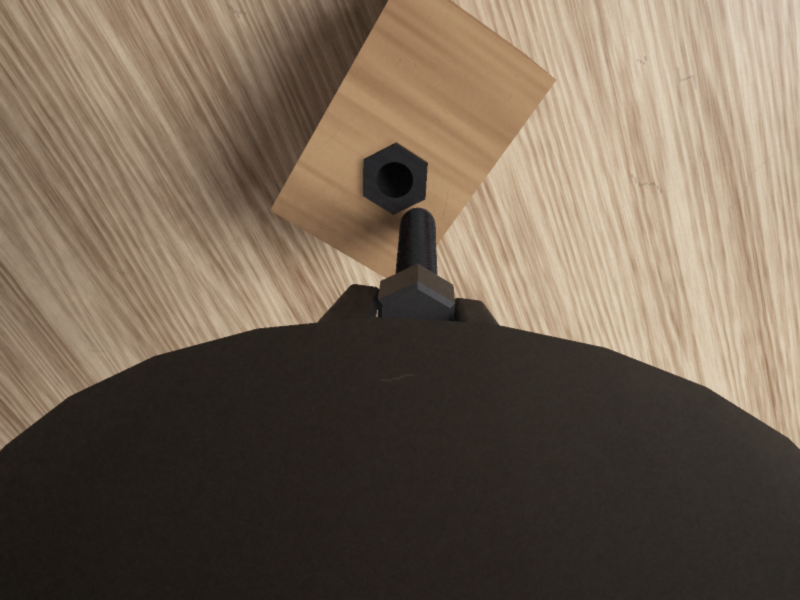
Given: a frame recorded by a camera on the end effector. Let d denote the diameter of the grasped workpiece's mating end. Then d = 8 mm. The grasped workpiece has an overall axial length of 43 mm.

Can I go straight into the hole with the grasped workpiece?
Not yet. Move the grasped workpiece 6.0 mm left and 8.2 mm towards the camera. Then slide it straight in.
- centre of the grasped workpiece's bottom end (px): [417, 223]
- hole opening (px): [394, 180]
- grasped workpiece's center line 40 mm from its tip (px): [415, 313]
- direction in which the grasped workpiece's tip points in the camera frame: [0.04, -0.49, 0.87]
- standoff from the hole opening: 4.2 mm
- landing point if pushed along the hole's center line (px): [418, 217]
